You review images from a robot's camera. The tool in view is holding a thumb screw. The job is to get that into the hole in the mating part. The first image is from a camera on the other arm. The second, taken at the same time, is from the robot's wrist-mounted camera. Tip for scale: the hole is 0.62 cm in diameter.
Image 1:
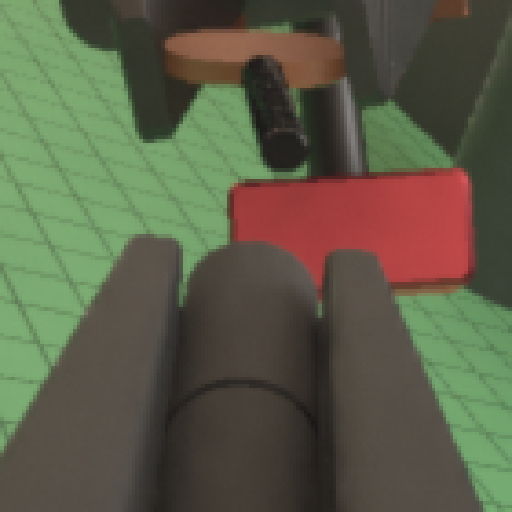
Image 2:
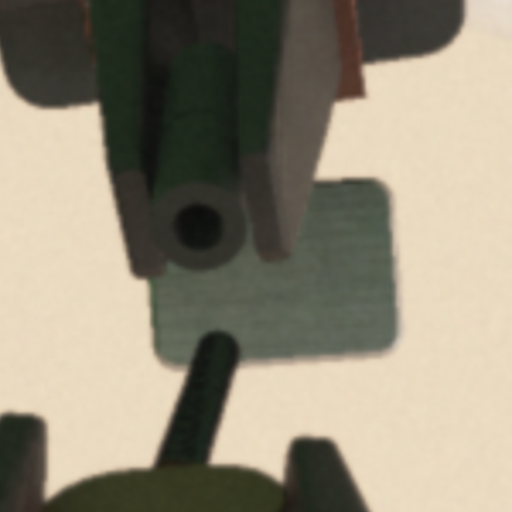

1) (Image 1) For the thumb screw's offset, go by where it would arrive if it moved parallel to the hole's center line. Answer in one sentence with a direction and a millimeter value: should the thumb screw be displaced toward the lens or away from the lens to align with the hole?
It should be displaced 3.4 mm away from the lens.

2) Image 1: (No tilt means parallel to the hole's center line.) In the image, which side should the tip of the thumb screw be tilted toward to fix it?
Left

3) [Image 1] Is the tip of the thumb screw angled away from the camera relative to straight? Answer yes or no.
no

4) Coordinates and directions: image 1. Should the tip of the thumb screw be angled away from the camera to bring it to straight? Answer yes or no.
yes

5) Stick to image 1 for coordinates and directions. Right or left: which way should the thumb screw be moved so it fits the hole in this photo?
left
